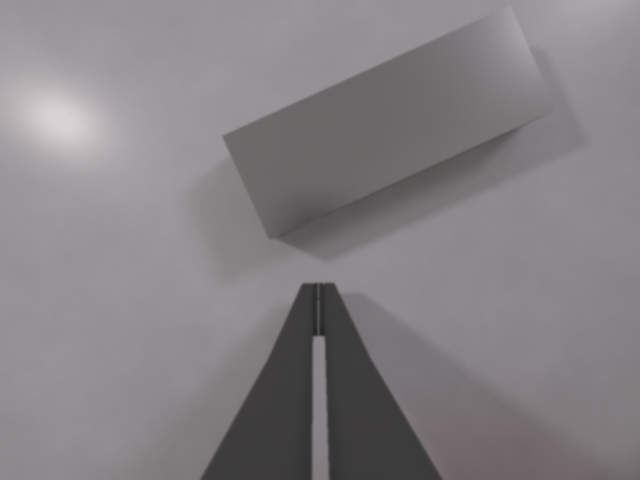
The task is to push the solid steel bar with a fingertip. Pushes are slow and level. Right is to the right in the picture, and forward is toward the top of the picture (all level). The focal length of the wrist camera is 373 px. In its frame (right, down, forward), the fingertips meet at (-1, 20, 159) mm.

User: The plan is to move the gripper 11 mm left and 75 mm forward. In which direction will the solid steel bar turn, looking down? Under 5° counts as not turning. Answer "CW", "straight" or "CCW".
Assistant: CW

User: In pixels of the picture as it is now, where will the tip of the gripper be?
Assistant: (293, 110)

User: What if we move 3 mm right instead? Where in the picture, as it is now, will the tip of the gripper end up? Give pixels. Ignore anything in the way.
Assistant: (324, 286)

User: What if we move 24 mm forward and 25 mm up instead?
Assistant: (318, 229)

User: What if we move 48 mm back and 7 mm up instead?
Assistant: (318, 406)

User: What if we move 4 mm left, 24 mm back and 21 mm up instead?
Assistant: (307, 359)
